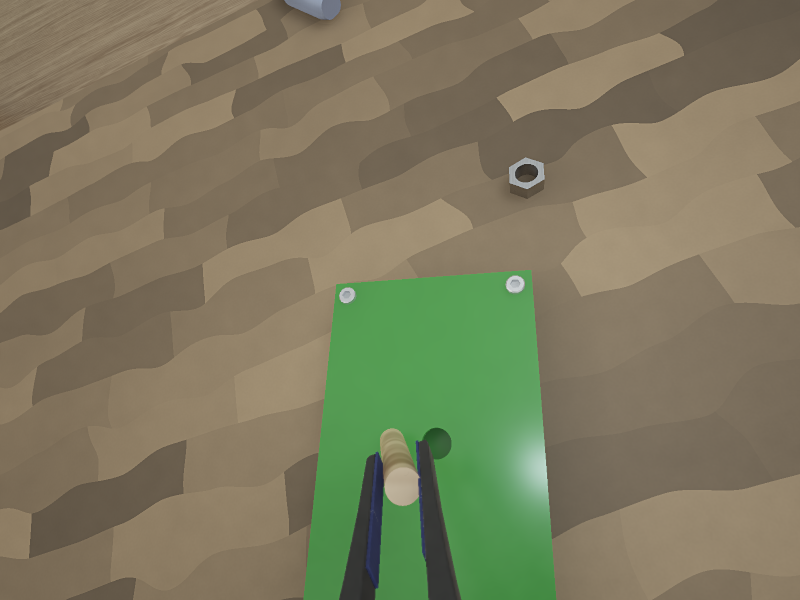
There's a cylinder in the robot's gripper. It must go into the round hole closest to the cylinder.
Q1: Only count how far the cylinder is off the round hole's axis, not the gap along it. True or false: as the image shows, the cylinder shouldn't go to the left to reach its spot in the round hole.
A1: True
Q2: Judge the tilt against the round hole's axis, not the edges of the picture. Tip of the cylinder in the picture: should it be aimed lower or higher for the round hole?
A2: lower
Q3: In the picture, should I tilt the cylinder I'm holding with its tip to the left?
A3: No
